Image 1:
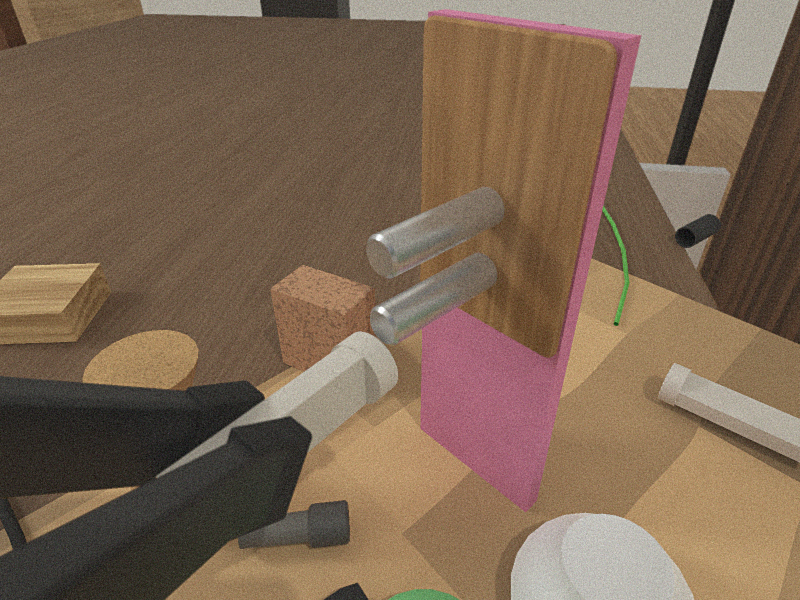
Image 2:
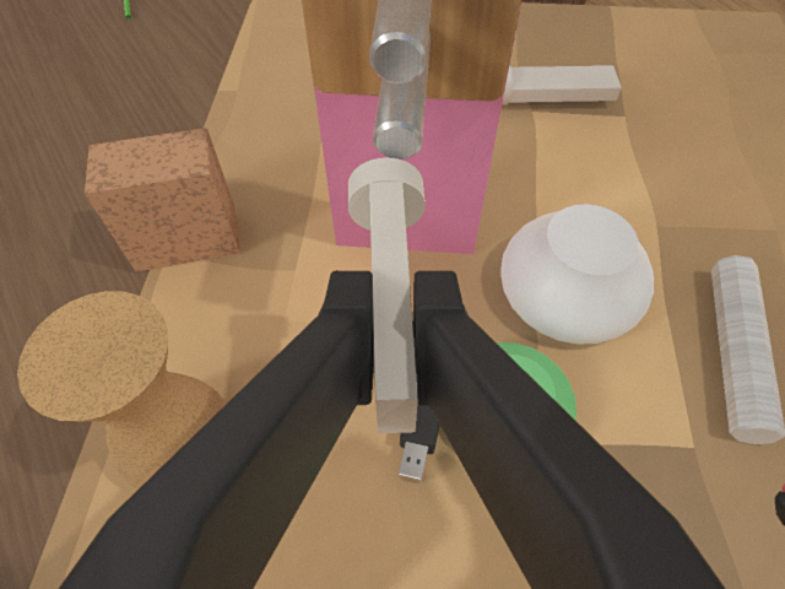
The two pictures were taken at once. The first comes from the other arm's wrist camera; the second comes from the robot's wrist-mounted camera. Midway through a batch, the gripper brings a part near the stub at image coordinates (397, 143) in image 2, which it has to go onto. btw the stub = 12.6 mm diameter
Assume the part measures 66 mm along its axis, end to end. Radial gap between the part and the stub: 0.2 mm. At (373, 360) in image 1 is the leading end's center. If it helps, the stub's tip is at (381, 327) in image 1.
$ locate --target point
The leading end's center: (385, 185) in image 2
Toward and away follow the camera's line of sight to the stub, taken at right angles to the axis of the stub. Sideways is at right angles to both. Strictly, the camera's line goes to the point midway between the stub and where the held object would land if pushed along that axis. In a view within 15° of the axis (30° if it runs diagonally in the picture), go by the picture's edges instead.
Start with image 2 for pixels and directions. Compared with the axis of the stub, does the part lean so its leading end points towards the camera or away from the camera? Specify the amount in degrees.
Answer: away, 1°

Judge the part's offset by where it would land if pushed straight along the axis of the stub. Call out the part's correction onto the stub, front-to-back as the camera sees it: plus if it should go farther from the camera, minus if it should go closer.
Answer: -13.9 mm

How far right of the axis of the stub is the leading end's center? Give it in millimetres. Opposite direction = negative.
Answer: -1.7

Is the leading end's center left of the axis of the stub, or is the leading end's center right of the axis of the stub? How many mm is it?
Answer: left, 1.7 mm

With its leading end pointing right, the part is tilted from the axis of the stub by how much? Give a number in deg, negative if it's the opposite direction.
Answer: -7

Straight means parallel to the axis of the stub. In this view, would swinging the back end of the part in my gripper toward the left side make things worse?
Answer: No

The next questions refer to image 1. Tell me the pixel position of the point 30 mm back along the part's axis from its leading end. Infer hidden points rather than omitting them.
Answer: (298, 418)

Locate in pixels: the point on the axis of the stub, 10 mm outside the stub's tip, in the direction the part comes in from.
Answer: (354, 343)

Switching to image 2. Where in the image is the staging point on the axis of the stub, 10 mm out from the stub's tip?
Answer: (393, 172)

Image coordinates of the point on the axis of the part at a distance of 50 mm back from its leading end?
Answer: (393, 348)

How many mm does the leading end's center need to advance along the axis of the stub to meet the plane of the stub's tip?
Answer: 1.4 mm

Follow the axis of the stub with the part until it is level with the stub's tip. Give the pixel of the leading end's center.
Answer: (386, 181)

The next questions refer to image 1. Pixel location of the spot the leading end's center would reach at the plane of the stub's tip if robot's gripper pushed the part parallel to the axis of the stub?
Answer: (376, 358)

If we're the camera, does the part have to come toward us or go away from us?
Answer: toward us

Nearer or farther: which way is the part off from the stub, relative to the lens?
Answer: Farther

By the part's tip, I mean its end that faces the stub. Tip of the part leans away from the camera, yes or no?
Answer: Yes

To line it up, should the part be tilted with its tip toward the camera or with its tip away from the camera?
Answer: Tilt it 5° with its tip toward the camera.

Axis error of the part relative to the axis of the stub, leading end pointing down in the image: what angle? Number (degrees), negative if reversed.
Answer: -5

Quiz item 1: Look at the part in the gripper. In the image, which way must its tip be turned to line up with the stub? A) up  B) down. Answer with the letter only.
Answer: B
